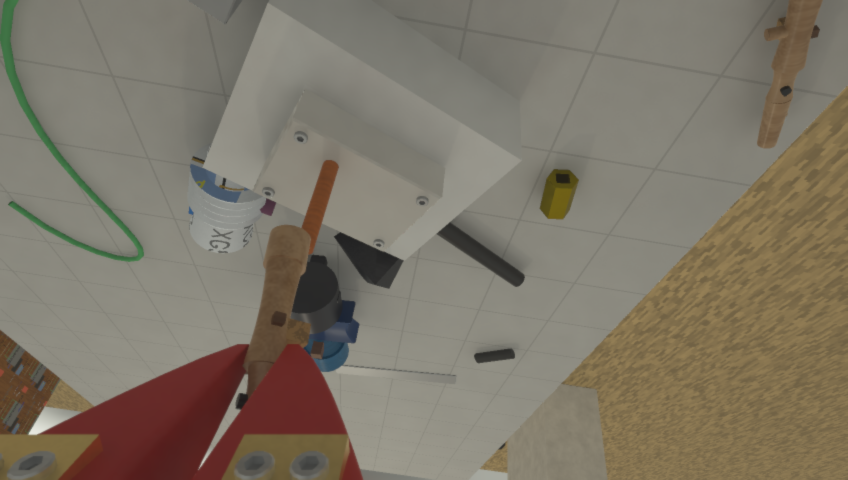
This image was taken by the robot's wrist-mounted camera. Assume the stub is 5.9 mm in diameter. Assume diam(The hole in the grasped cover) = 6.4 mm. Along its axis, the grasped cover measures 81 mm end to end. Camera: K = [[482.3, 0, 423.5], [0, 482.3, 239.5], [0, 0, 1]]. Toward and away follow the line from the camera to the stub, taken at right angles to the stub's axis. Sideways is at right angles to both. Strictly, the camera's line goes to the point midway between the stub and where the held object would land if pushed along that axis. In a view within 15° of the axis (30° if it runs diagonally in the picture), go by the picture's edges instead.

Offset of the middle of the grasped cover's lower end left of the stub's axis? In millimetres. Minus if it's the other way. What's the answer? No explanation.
+5

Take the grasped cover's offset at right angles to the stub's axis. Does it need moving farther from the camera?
Yes.

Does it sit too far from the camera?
No.

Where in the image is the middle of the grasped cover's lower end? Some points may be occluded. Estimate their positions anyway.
[290, 236]

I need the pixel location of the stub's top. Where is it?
[304, 249]

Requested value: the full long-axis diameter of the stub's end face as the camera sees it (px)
19

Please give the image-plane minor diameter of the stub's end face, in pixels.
10

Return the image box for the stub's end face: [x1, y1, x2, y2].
[294, 243, 313, 254]

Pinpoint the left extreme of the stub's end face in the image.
[295, 246]

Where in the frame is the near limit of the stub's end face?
[305, 244]

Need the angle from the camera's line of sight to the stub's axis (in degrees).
56.1

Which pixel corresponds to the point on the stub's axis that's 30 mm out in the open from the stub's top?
[277, 333]

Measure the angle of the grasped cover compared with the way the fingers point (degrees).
35.4

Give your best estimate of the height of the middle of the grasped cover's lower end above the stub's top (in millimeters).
1

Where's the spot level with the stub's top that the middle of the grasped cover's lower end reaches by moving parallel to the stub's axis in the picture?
[291, 234]

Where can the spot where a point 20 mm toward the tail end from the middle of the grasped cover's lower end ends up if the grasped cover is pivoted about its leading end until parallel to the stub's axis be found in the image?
[271, 291]

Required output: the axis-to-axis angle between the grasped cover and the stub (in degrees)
6.1
